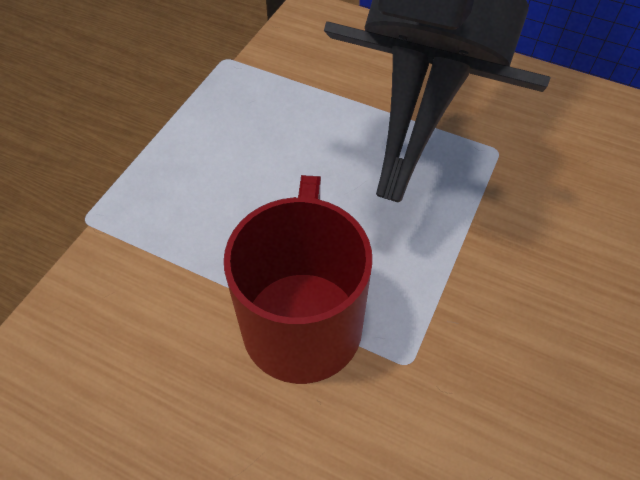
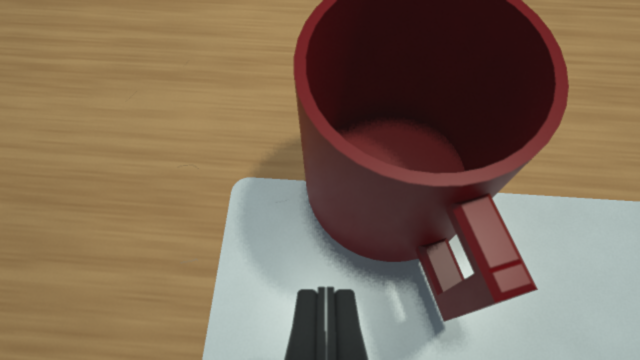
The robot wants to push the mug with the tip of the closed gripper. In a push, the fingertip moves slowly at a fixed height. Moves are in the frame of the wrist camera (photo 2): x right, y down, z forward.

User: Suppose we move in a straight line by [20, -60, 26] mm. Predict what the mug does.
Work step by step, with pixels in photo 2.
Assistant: The push goes from [326, 309] to [385, 100].
In photo 2, it goes mostly up.
The center of mass is at [406, 156]. Projected to the push's height, it's at [423, 112].
The push's line passes left of the center of mass.
Pushing up, left of the center of mass, turns it clockwise.
Answer: It slides, and turns clockwise by about 20° (seen from above).

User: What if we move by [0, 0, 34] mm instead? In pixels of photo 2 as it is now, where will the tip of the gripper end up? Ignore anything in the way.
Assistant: [324, 278]

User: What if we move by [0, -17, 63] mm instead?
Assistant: [323, 221]

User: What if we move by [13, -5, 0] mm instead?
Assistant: [377, 290]

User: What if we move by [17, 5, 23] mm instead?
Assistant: [377, 301]

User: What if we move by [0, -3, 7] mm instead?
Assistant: [325, 292]
